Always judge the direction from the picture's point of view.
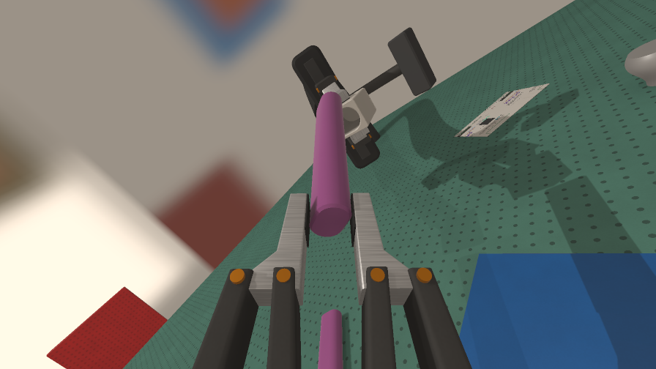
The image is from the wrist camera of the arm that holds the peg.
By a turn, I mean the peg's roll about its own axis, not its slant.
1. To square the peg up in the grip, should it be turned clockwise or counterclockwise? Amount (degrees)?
20.4° counterclockwise
